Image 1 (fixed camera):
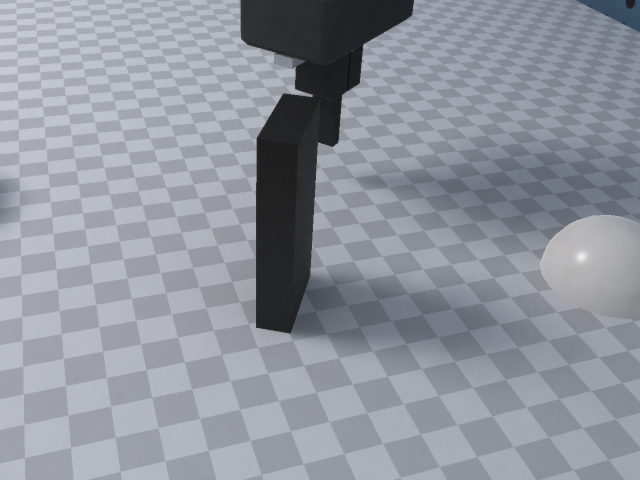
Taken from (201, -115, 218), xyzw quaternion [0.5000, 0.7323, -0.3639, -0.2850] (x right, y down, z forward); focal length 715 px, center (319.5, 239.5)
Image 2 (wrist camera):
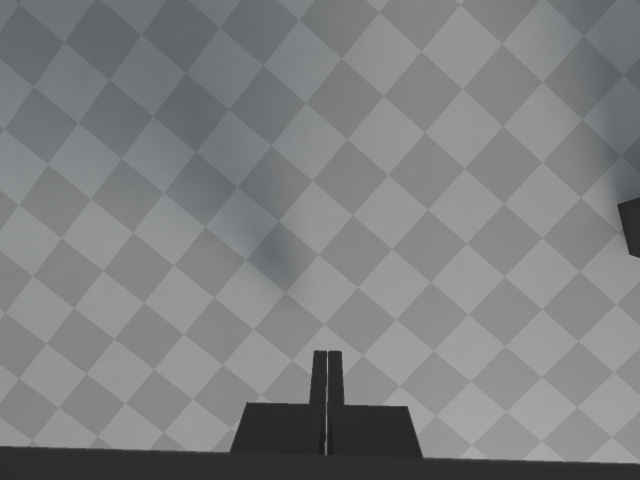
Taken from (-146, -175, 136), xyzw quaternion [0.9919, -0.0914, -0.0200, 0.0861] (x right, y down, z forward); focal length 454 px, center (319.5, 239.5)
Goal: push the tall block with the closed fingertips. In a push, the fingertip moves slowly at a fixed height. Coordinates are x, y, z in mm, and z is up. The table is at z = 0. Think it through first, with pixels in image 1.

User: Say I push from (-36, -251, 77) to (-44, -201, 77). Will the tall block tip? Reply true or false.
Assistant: Center of mass: (287, 216)
Path: (187, 141) to (304, 158)
The push is 77 mm up, and the edge of the base is 8 mm past the center of mass.
Tipping takes table friction over about 0.1, and most tables have more.
Answer: true
